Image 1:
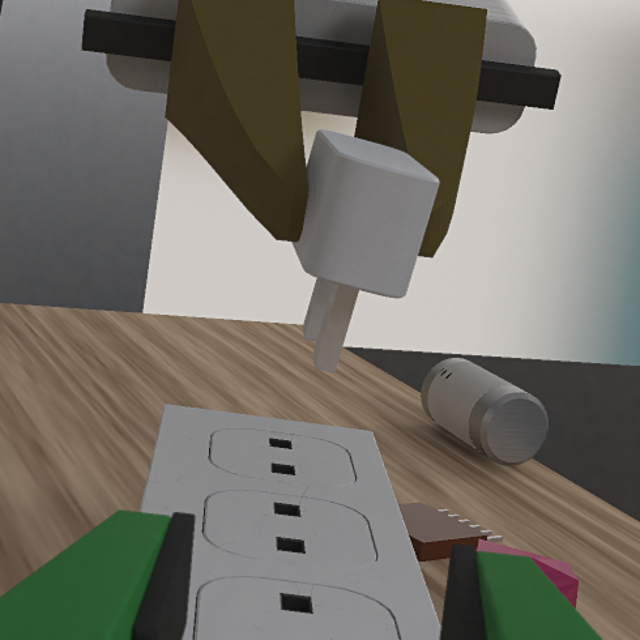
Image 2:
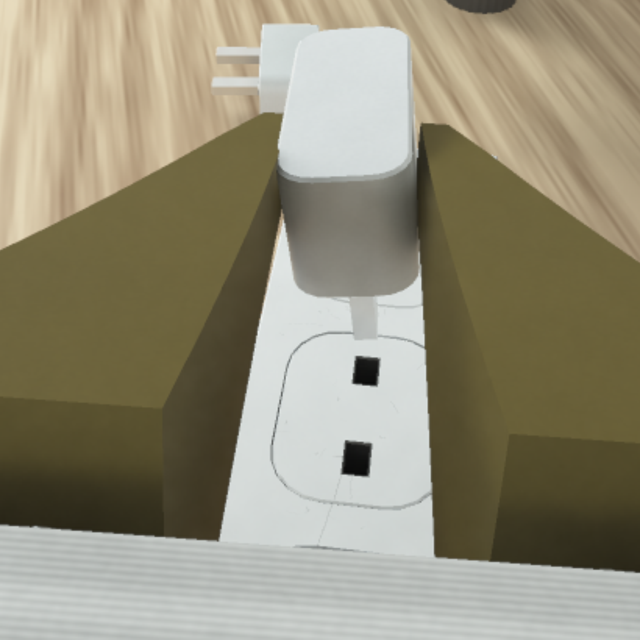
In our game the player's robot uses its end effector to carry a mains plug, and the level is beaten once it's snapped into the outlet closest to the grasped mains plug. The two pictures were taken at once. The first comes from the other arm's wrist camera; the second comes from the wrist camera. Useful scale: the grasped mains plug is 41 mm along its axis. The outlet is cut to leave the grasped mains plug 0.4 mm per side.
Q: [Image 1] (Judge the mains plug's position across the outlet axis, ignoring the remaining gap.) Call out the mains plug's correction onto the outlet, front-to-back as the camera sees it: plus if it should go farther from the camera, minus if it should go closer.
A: +0.8 mm
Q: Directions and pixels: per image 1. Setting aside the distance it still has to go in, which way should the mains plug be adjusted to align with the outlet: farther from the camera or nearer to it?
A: Farther
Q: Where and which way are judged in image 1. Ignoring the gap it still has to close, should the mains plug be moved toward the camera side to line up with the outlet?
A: No
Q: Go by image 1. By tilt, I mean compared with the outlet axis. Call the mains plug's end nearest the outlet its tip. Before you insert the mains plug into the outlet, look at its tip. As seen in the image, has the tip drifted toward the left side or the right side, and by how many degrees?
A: The left side, 8 degrees
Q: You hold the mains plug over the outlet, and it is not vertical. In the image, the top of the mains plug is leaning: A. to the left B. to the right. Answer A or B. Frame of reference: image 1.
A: B
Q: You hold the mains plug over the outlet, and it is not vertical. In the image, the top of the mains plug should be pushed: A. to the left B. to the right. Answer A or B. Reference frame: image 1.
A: A
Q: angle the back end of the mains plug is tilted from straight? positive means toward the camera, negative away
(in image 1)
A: +2°
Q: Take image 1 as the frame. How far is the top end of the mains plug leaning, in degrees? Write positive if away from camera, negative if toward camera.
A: -2°
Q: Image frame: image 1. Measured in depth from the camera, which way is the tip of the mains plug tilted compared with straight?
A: Away from the camera
